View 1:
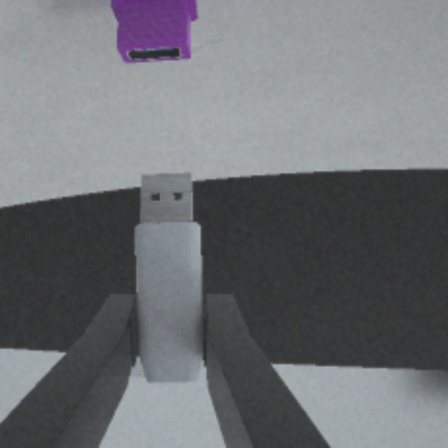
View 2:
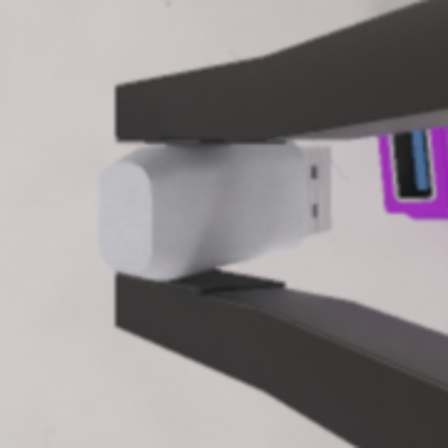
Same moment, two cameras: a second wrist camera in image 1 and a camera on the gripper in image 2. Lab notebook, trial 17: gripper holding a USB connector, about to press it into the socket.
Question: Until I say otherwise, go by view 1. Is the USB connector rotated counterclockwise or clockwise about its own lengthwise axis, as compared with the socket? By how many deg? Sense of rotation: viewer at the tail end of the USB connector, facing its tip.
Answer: Clockwise, 5°

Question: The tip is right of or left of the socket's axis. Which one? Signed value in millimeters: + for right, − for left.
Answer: 3.2

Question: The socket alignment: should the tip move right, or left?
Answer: Left

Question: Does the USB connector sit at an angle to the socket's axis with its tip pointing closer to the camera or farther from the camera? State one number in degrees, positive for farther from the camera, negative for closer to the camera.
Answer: 0

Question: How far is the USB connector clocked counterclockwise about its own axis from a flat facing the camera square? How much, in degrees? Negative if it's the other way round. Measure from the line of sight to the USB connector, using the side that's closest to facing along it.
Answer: 3

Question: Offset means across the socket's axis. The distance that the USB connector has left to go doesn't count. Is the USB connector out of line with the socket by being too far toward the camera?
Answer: No

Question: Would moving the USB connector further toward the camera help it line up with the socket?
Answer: Yes
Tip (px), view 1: (166, 175)
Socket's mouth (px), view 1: (154, 53)
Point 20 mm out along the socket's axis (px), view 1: (153, 126)
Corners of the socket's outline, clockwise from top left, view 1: (127, 51), (178, 47), (180, 56), (131, 60)
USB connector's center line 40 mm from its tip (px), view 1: (170, 342)
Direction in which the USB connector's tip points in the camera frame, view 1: [-0.03, -1.00, -0.08]
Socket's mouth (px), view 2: (411, 159)
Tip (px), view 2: (315, 187)
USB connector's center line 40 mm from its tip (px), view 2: (167, 210)
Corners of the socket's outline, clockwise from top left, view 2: (390, 122), (425, 119), (433, 198), (397, 199)
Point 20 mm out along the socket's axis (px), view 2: (361, 163)
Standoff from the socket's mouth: 32.1 mm
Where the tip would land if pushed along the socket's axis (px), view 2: (401, 178)
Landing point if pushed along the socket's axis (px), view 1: (167, 55)

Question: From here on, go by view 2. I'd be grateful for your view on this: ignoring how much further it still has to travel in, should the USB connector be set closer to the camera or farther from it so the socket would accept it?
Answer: closer
